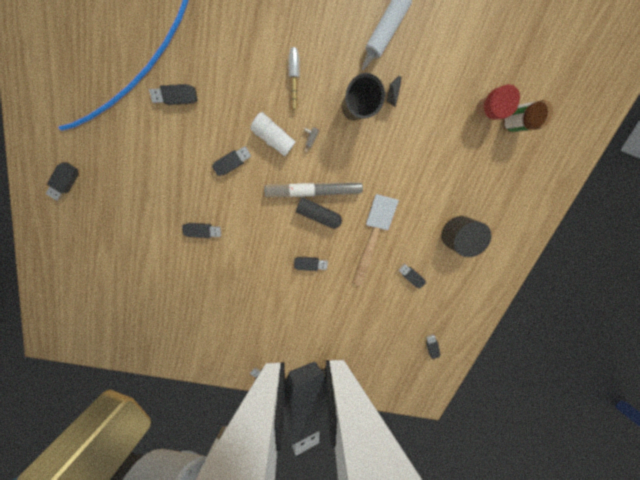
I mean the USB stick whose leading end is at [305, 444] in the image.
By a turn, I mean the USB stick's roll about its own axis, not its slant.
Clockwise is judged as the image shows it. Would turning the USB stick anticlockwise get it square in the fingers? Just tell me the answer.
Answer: no
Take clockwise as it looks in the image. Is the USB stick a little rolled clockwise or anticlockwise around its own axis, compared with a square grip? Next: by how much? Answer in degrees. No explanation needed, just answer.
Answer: anticlockwise, 24°
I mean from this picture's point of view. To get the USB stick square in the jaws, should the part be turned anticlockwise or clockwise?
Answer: clockwise
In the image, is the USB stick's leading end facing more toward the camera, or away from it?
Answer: away
